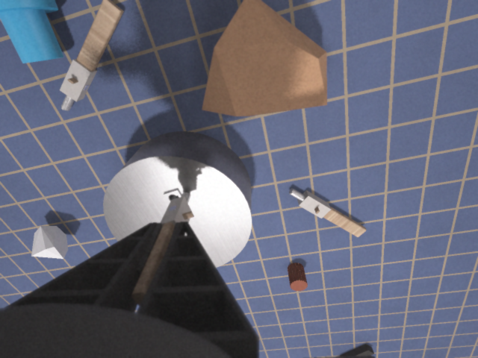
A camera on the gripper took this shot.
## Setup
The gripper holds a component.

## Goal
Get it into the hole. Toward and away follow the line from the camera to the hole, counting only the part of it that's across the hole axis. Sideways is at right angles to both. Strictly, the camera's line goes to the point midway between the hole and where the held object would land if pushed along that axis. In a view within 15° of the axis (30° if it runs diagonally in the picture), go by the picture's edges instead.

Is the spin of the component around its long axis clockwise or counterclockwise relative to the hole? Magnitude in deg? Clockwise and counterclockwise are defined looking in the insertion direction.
Unclear from this view: probably between 17.0° clockwise and 14.0° counterclockwise. A closer look or another angle would help.
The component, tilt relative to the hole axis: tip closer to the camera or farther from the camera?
Farther
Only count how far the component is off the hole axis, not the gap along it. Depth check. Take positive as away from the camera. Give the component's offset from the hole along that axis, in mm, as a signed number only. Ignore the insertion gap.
-5
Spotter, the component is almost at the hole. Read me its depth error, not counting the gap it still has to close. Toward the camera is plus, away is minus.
+5 mm
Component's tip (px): (185, 195)
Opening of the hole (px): (173, 198)
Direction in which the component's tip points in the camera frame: [0.02, -0.44, 0.90]
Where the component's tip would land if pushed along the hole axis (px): (185, 195)
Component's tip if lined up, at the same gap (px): (172, 198)
